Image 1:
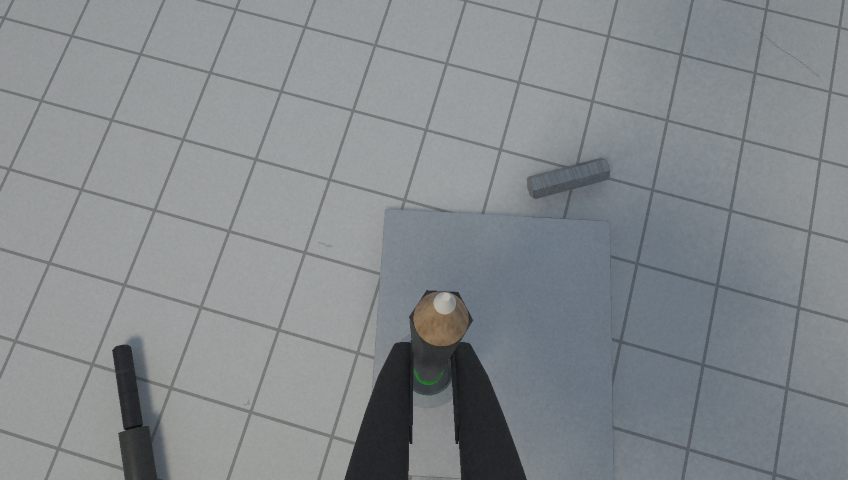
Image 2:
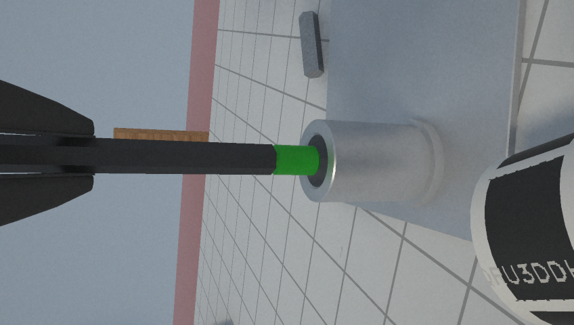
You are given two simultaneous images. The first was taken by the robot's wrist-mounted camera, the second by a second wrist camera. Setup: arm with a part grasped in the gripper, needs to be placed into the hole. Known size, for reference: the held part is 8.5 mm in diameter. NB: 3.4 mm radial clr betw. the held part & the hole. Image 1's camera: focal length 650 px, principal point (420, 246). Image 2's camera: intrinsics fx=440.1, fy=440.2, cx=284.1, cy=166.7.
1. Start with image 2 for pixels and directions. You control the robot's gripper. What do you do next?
It's lined up and straight, so guide it straight in.
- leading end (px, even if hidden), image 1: (428, 371)
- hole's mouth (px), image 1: (428, 368)
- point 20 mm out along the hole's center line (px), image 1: (429, 363)
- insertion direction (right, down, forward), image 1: [0.00, 0.24, 0.97]
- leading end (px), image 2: (315, 160)
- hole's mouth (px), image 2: (314, 160)
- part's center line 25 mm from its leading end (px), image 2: (231, 158)
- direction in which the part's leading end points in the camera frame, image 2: [0.92, 0.02, 0.38]
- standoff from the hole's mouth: 0.2 mm
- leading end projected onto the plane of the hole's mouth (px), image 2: (315, 160)
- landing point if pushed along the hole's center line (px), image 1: (428, 371)
